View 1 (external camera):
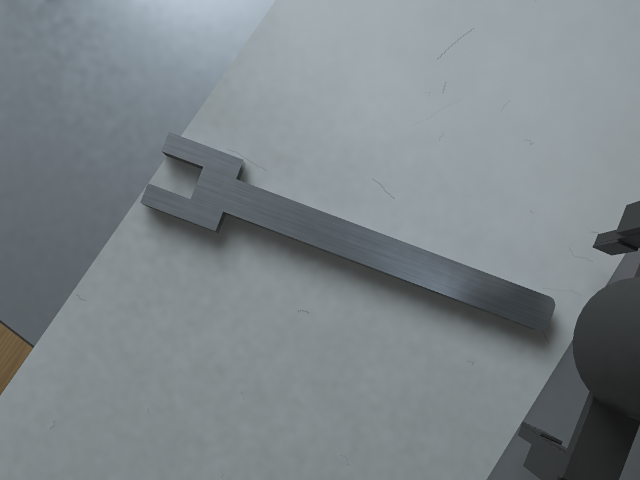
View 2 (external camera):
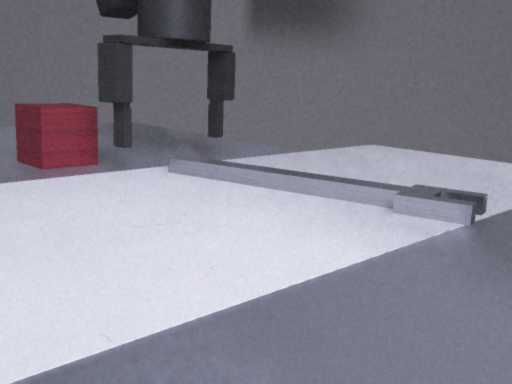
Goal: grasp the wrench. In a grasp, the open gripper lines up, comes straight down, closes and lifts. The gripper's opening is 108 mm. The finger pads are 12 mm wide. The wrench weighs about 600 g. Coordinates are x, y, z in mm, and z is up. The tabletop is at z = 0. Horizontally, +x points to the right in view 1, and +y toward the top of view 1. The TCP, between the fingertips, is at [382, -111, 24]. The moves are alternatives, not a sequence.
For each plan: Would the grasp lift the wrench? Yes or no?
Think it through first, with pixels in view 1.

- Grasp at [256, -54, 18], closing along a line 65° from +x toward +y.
Open fingertips: [309, 322] and [386, 157]
Their height above the table: 18 mm
Way in: clear.
Between the pads: nothing. They close 6 mm short of it.
Answer: No

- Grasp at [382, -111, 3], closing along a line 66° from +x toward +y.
Open fingertips: [521, 419] and [586, 254]
Their height above the table: 3 mm
Way in: clear.
Between the pads: nothing. They close 3 mm to the side of it.
Answer: No
